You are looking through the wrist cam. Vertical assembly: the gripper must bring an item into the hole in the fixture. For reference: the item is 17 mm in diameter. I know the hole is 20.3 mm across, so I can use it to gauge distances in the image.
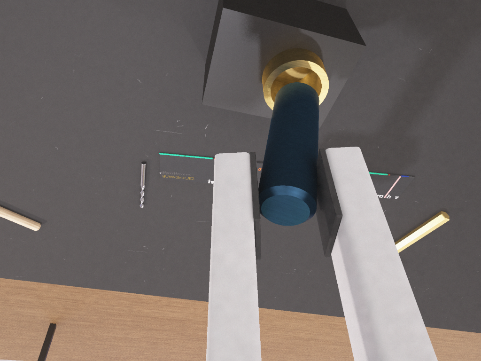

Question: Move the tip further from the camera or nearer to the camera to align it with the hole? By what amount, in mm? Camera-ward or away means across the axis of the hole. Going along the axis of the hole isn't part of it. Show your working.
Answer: Tip at (297, 99), hole at (295, 90)
Gap along the axis ≈ 5.2 mm
Pushed straight in, it lands at (295, 91)
Its miss has a component of 1.5 px further from the camera
Scale that way ≈ 2.09 px/mm
Offset = 1.5 / 2.09 = 0.7 mm
So: Nearer, 0.7 mm
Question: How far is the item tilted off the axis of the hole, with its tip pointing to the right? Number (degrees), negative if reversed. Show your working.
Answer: Tip at (297, 99)
50 mm back along its center line: (286, 194)
If it were straight, that would be at (319, 201)
The difference has a component of 29.7 px to the left
At about 3.48 px/mm, that's 29.7 / 3.48 = 8.5 mm
Its rear end leans asin(8.5 / 50) = 10° that way, so its tip points to the right
So: 10
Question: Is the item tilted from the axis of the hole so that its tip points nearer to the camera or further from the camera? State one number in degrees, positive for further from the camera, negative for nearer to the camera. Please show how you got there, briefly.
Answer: Tip at (297, 99)
50 mm back along its center line: (286, 194)
If it were straight, that would be at (319, 201)
The difference has a component of 10.1 px nearer to the camera
At about 2.1 px/mm, that's 10.1 / 2.1 = 4.8 mm
Its rear end leans asin(4.8 / 50) = 6° that way, so its tip points further from the camera
So: 6
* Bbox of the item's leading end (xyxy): [279, 84, 314, 114]
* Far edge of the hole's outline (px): (300, 109)
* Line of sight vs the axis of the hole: 35 degrees
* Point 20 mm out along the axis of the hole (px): (303, 122)
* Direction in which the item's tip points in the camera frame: [0.17, -0.71, 0.68]
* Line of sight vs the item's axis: 33 degrees
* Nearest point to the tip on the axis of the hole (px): (297, 97)
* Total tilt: 11 degrees
